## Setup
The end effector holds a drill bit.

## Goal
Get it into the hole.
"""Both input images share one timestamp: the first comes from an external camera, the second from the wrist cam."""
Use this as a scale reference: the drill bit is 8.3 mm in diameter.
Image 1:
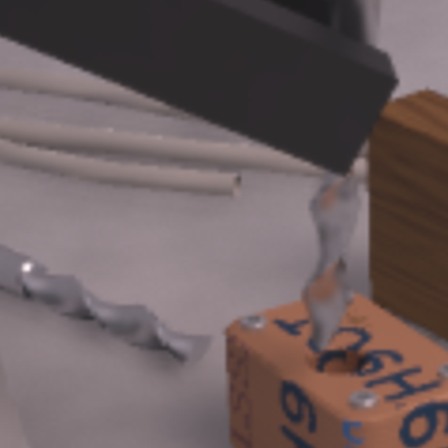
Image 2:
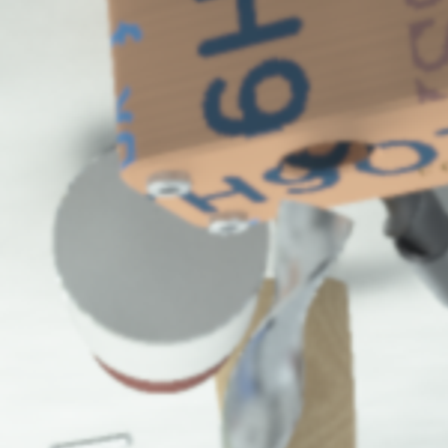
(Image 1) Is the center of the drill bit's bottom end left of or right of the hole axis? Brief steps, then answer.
Leading end at (320, 332), hole at (337, 359)
Gap along the axis ≈ 6.8 mm
Pushed straight in, it lands at (321, 366)
Its miss has a component of 16.4 px left
Scale that way ≈ 5.64 px/mm
Offset = 16.4 / 5.64 = 2.9 mm
Answer: left
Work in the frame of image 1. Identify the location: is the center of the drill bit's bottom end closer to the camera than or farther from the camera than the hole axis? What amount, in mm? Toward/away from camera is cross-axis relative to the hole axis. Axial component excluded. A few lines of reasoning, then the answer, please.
Image 1: leading end at (320, 332), hole at (337, 359)
Image 2: leading end at (317, 211), hole at (328, 159)
Let g be the gap along the axis, d the offset away from image 1's camera, and s the offset to the right in image 1
s ≈ -2.9 mm
In image 1 it looks 4.8 mm out along the axis: 0.89 g + 0.45 d = 4.8
In image 2 it looks -1.9 mm across the axis (right is positive): 0.96 d - 0.29 s = -1.9
Solving: g = 6.8 mm, d = -2.9 mm
Answer: closer, 2.9 mm
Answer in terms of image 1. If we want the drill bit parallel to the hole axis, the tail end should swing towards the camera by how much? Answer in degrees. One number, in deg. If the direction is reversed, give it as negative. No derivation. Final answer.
-21
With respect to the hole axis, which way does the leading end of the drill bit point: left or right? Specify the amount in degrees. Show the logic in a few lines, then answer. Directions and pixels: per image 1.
Leading end at (320, 332)
50 mm back along its center line: (342, 122)
If it were straight, that would be at (312, 63)
The difference has a component of 28.8 px right
At about 6.09 px/mm, that's 28.8 / 6.09 = 4.7 mm
Its tail end leans asin(4.7 / 50) = 5° that way, so its leading end points left
Answer: left, 5°
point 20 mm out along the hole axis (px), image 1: (334, 256)
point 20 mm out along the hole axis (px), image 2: (348, 335)
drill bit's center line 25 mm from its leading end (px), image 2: (253, 433)
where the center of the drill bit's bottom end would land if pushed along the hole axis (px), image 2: (310, 151)
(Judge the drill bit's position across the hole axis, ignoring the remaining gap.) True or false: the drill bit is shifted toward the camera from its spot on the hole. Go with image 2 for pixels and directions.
True
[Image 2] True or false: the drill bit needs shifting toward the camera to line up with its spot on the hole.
False
